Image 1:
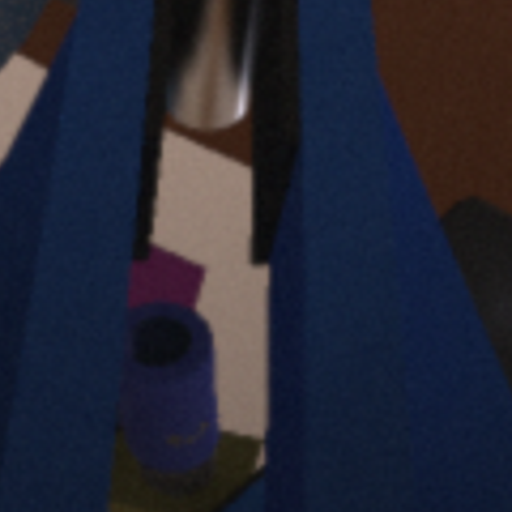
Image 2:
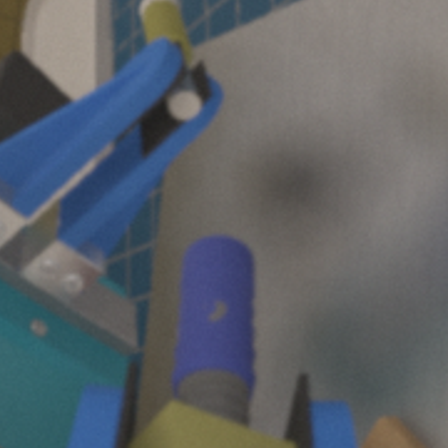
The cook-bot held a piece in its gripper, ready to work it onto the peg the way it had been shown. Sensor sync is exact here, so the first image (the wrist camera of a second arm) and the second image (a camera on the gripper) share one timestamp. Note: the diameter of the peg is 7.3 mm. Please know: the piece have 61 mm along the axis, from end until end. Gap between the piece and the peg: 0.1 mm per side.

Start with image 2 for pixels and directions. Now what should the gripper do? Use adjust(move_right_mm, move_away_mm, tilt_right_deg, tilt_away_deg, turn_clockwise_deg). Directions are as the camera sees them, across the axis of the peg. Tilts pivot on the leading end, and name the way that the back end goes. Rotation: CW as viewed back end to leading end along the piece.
adjust(1.5, -3.0, 10, 1, 0)
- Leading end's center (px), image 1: [158, 341]
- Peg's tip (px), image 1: [206, 94]
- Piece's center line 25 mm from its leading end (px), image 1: [170, 422]
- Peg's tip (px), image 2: [185, 105]
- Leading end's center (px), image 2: [218, 261]
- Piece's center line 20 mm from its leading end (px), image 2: [215, 340]
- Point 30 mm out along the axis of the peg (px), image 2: [202, 168]
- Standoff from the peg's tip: 57.6 mm
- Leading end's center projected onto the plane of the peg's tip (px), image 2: [181, 118]
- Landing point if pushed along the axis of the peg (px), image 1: [184, 121]

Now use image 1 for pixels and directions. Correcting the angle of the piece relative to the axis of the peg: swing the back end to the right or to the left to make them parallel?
Left

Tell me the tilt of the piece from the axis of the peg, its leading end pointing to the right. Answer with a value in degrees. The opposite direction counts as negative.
-6
